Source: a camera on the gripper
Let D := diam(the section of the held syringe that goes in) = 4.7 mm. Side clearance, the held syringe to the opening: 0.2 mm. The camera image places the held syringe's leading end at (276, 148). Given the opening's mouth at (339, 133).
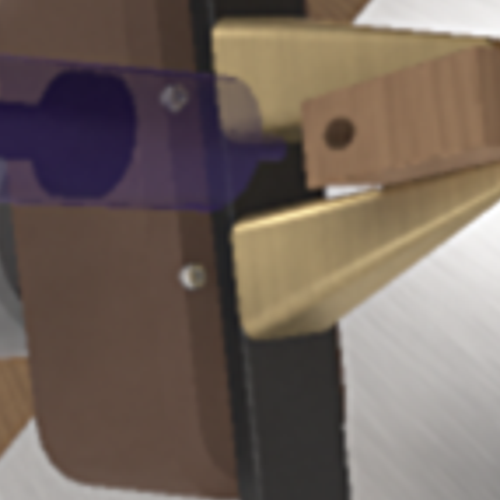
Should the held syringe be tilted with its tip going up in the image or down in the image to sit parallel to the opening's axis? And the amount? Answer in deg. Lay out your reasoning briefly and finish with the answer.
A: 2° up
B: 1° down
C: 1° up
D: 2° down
Tip at (276, 148)
30 mm back along its center line: (110, 137)
If it were straight, that would be at (137, 148)
The difference has a component of 9.9 px up in the image
At about 7.43 px/mm, that's 9.9 / 7.43 = 1.3 mm
Its rear end leans asin(1.3 / 30) = 2° that way, so its tip points down in the image
=> A

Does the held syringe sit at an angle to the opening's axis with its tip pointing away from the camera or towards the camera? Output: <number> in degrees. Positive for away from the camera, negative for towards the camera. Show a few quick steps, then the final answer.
If it were straight, the held syringe would be seen about 36° from end-on
It's seen about 47° from end-on
Its rear end leans 47 - 36 = 11° away from the camera, so its tip points towards the camera
=> -11

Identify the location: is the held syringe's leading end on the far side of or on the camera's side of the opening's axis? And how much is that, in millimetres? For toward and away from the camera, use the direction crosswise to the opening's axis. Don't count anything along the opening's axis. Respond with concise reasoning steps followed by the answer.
Tip at (276, 148), opening at (339, 133)
Gap along the axis ≈ 7.6 mm
Pushed straight in, it lands at (308, 149)
Its miss has a component of 29.0 px away from the camera
Scale that way ≈ 5.93 px/mm
Offset = 29.0 / 5.93 = 4.9 mm
=> Far side, 4.9 mm
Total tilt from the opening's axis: 11°
